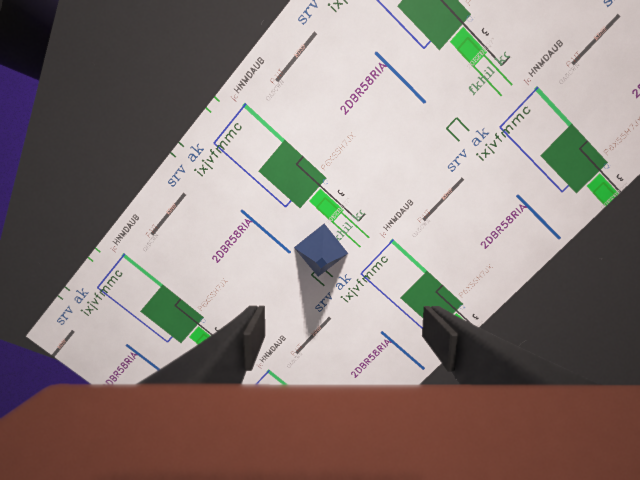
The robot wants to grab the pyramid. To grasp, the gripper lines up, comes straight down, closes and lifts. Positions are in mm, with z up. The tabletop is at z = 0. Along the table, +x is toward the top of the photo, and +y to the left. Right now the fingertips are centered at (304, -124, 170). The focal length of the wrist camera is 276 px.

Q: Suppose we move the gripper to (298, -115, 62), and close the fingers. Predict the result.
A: The fingers miss it, and close on air.

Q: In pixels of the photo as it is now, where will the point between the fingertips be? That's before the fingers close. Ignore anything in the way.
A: (320, 267)

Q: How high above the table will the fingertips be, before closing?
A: 62 mm

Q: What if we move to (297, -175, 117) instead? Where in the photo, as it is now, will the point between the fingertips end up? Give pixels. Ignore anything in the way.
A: (421, 292)

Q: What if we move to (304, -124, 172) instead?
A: (344, 323)

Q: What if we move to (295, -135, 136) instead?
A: (358, 308)

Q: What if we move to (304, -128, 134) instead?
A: (346, 290)
